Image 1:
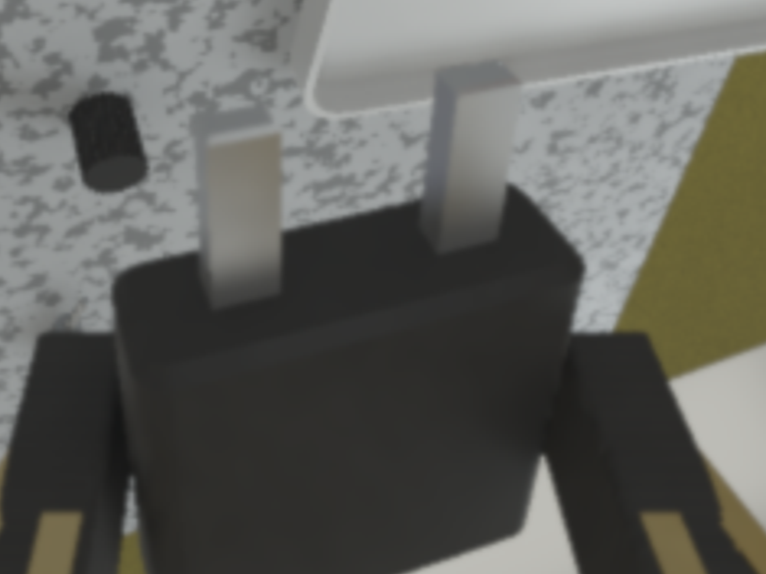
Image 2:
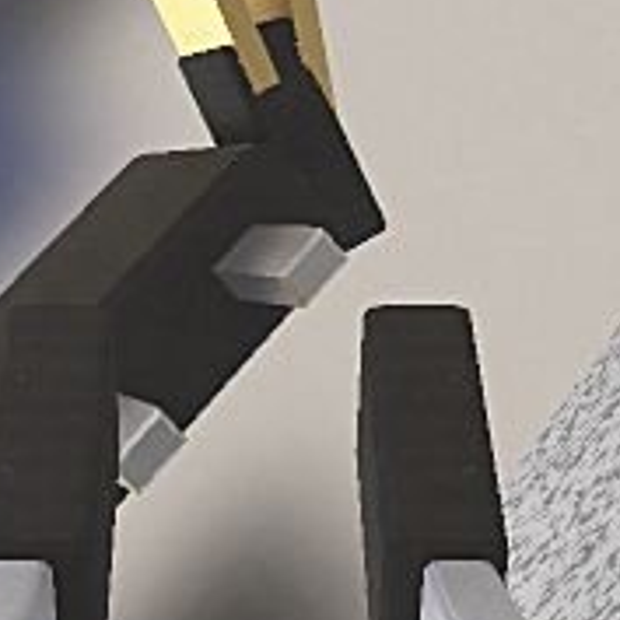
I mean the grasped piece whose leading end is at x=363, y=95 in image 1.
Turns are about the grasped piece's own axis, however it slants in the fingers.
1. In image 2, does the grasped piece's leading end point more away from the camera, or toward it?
toward
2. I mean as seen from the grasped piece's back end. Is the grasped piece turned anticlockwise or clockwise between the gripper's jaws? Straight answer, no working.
clockwise
